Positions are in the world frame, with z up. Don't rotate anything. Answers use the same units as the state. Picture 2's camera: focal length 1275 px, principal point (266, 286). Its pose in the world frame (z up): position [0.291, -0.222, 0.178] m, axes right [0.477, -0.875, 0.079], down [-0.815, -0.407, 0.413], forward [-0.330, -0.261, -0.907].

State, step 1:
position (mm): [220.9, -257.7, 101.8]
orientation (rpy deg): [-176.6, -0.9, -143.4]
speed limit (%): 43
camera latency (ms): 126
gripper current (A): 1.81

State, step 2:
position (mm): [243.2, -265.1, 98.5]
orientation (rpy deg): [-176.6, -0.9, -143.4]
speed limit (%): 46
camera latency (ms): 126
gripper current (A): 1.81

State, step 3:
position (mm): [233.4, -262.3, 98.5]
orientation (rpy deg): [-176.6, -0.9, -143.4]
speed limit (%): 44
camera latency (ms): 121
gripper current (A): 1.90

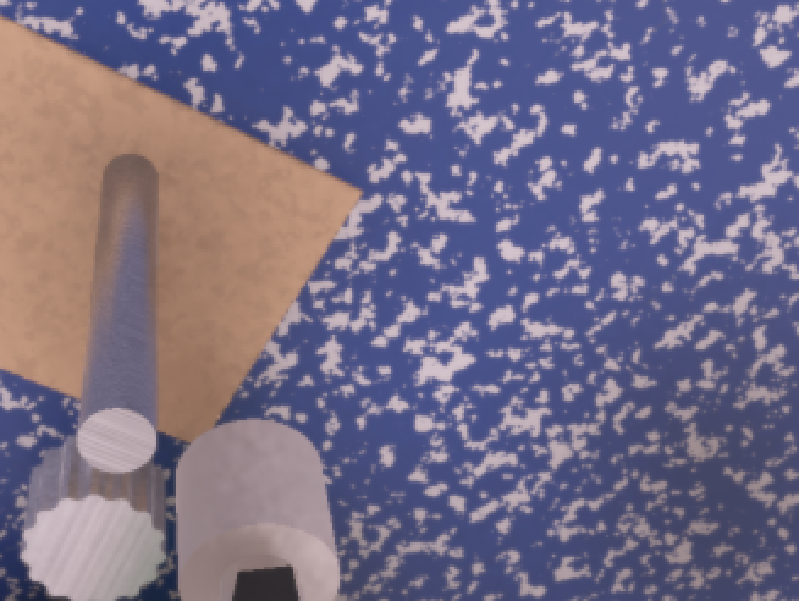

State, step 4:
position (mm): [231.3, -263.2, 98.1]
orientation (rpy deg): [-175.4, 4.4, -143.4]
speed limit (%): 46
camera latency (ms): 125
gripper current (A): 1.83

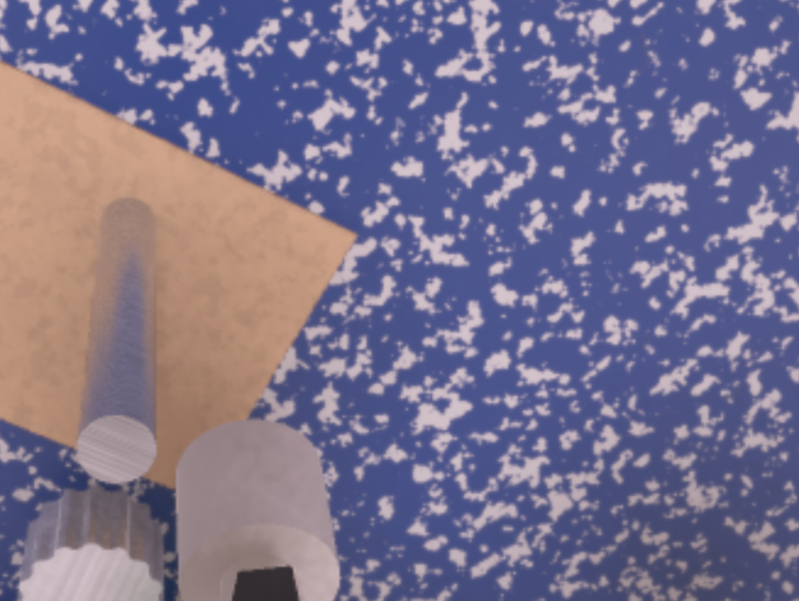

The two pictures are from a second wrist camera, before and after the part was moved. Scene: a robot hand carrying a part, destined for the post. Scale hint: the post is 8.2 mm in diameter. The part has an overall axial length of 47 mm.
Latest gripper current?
1.83 A

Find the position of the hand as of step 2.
[243.2, -265.1, 98.5]

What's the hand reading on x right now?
231.3 mm
